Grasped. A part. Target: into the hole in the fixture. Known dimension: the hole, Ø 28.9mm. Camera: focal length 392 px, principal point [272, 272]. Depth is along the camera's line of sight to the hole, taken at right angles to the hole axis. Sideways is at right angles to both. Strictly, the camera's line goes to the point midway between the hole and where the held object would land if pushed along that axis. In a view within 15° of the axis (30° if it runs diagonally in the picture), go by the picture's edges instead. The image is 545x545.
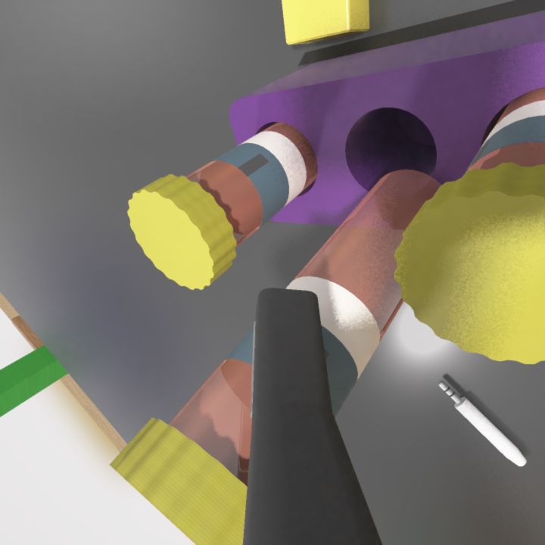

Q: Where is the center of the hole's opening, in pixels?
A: [388, 156]
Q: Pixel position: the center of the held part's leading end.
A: [411, 205]
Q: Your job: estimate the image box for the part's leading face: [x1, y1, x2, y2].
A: [377, 172, 449, 235]
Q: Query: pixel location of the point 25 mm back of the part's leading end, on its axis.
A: [377, 251]
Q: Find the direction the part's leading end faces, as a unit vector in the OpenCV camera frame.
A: [0.57, -0.62, 0.54]
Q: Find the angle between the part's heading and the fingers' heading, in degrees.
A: 35°
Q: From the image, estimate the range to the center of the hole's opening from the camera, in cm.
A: 13.1 cm
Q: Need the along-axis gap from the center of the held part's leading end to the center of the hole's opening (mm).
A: 1.2 mm
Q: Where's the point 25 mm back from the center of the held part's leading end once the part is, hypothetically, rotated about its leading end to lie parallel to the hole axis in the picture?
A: [380, 246]
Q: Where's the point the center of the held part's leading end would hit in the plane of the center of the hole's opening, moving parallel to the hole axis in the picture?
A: [412, 203]
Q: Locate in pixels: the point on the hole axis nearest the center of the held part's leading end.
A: [386, 157]
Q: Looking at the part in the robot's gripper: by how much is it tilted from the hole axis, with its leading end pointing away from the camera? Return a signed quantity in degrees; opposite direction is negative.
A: -5
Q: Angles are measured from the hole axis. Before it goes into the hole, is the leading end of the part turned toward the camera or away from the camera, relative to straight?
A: toward
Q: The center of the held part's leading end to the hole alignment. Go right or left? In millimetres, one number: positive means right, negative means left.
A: -15.5
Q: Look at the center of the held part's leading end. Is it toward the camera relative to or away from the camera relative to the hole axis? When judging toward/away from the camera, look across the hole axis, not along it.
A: Away
